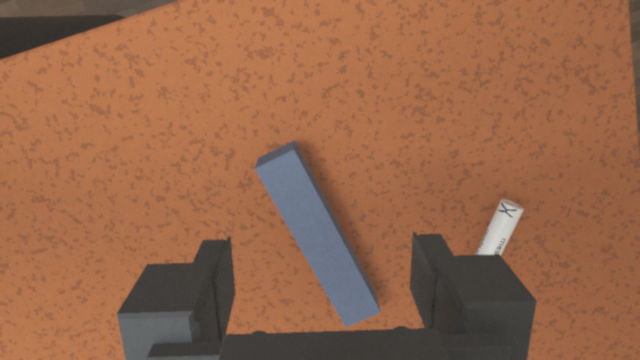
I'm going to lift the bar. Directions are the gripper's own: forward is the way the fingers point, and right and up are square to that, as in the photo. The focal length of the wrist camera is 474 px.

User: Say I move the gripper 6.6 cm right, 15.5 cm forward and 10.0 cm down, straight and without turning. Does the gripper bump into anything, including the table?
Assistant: Yes.

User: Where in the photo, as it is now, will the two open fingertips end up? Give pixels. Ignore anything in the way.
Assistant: [363, 275] and [448, 272]

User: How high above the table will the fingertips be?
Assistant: 0.7 cm

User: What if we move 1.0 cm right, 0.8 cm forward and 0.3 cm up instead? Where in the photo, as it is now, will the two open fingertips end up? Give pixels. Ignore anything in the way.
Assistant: [262, 246] and [433, 241]

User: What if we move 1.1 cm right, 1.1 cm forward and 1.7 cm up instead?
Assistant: [264, 208] and [436, 204]

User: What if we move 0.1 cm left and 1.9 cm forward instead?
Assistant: [236, 241] and [397, 236]

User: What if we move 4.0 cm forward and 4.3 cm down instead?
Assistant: [252, 303] and [387, 299]

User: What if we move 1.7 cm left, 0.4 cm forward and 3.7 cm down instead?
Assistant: [198, 345] and [360, 340]

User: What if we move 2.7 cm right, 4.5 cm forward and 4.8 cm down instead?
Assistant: [310, 305] and [441, 301]

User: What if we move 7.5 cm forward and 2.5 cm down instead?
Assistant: [257, 233] and [377, 230]
